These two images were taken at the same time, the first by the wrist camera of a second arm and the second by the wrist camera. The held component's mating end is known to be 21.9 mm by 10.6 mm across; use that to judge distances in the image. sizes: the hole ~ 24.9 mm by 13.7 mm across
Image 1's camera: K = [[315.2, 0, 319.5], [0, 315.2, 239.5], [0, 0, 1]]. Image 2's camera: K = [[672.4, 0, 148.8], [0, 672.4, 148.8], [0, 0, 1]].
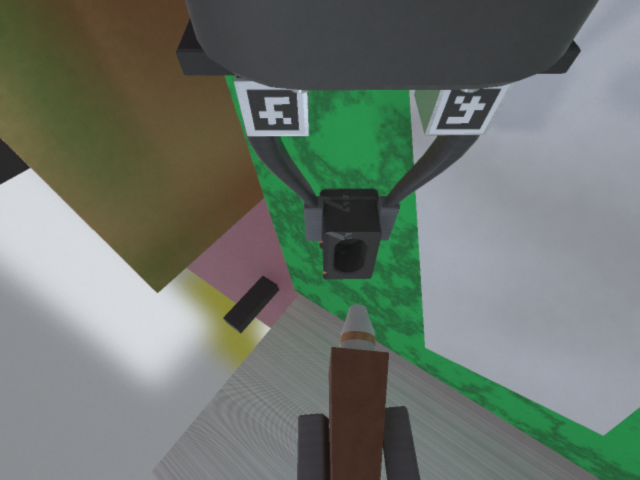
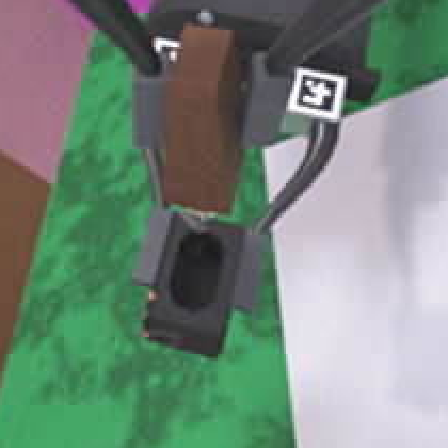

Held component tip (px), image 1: (357, 311)
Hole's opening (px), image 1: (350, 257)
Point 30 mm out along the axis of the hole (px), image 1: (355, 323)
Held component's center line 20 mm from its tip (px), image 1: (355, 371)
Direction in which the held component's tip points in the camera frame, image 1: [0.09, -0.79, 0.61]
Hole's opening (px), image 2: (197, 268)
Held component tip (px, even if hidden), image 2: (210, 195)
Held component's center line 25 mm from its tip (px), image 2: (207, 147)
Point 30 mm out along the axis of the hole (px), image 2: (203, 228)
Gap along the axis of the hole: 30.1 mm
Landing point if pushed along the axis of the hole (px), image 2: (203, 239)
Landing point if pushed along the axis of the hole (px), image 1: (350, 244)
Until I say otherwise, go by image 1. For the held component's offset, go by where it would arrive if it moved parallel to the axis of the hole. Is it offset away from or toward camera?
Toward
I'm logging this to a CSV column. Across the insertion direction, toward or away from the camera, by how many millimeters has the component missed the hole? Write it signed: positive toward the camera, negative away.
9.4
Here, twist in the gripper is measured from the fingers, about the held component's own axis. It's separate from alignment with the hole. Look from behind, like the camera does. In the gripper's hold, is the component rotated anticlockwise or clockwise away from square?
It's rotated clockwise by 16.2 degrees.
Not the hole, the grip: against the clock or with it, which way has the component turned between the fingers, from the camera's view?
with
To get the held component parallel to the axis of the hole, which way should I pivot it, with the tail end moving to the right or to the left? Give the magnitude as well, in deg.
6.1 degrees right
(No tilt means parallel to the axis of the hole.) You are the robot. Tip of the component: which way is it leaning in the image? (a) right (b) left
a
